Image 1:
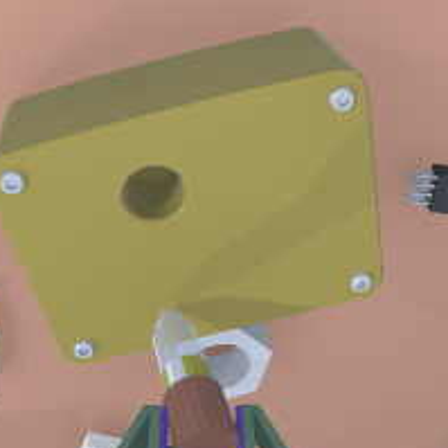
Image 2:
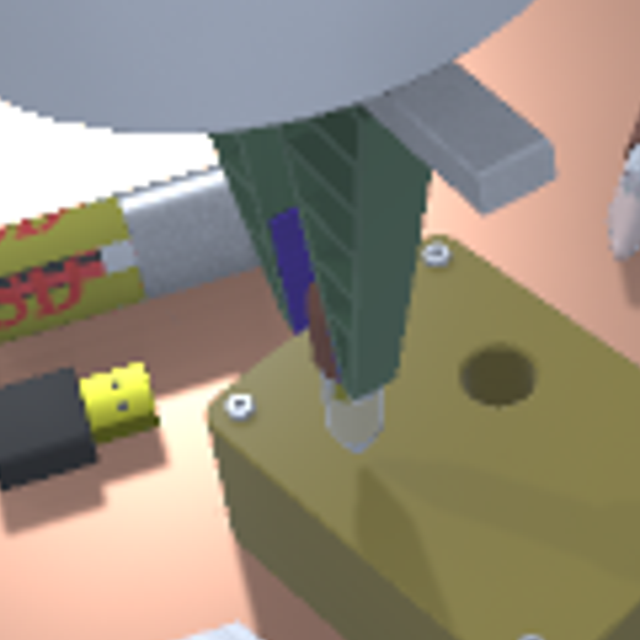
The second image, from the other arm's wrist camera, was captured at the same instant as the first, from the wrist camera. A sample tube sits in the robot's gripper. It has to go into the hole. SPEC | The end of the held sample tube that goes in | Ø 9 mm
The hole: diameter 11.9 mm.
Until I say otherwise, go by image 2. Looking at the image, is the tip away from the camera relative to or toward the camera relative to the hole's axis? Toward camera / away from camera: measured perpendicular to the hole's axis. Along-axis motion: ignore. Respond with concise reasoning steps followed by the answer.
Image 2: tip at (357, 447), hole at (499, 374)
Image 1: tip at (166, 311), hole at (155, 195)
Let g be the gap along the axis, d the offset away from image 2's camera, and s the offset to the right in image 2
s ≈ -23.3 mm
In image 2 it looks -9.6 mm out along the axis: 0.64 g + 0.77 d + 0.04 s = -9.6
In image 1 it looks 24.6 mm out along the axis: 0.49 g - 0.45 d - 0.75 s = 24.6
Solving: g = 2.4 mm, d = -13.2 mm
=> Toward

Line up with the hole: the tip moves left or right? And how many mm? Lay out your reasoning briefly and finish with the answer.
Tip at (357, 447), hole at (499, 374)
Gap along the axis ≈ 2.4 mm
Pushed straight in, it lands at (359, 457)
Its miss has a component of 148.8 px left
Scale that way ≈ 6.38 px/mm
Offset = 148.8 / 6.38 = 23.3 mm
=> 23.3 mm right

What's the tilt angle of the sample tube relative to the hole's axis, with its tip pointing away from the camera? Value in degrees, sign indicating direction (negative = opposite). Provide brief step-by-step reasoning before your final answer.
If it were straight, the sample tube would be seen about 38° from end-on
It's seen about 32° from end-on
Its back end leans 38 - 32 = 6° toward the camera, so its tip points away from the camera
=> 6
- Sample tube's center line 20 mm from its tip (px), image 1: (186, 376)
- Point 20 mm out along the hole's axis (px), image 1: (162, 252)
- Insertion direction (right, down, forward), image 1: [-0.09, -0.61, 0.78]
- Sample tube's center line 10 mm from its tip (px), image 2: (354, 411)
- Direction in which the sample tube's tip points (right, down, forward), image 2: [0.05, 0.70, 0.71]
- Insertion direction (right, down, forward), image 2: [0.11, 0.76, 0.64]
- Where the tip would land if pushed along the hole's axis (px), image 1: (165, 304)

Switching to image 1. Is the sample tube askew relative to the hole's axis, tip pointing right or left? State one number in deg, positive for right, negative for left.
-6

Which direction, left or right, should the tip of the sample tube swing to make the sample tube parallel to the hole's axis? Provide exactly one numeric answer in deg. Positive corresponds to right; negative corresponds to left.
6
